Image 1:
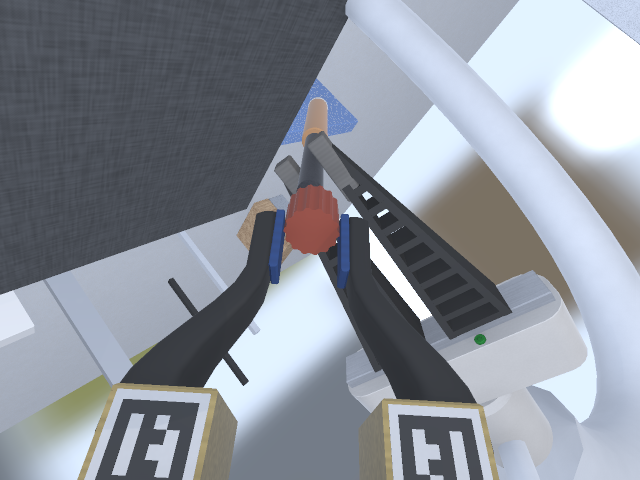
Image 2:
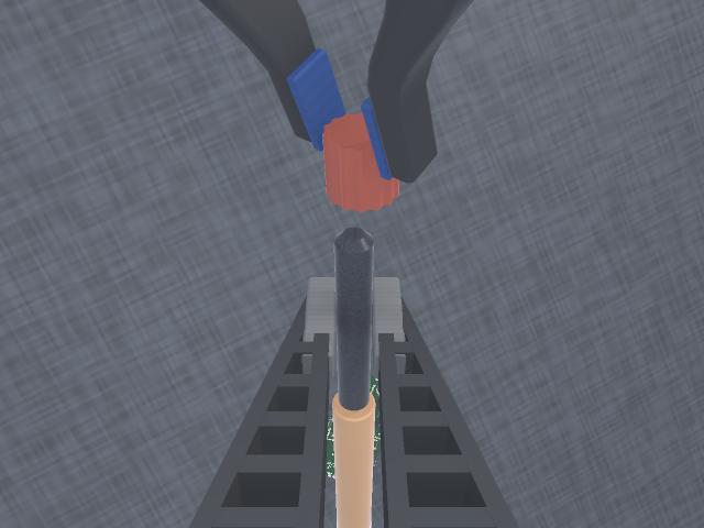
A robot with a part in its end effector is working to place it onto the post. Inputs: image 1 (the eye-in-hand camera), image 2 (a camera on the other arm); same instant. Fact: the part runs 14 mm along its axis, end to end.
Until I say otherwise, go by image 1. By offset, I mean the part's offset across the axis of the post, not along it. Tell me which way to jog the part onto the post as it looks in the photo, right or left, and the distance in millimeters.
Left, 1 millimeter

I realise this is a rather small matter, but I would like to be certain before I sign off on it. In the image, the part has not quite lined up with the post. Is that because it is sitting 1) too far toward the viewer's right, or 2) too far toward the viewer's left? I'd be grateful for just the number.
1

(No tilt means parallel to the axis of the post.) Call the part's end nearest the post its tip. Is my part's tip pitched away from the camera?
No.

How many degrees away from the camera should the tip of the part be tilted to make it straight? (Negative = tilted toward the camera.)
2°

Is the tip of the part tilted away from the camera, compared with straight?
No

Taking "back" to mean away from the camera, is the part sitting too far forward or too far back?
too far forward

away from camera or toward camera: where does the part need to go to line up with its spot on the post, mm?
away from camera, 1 mm
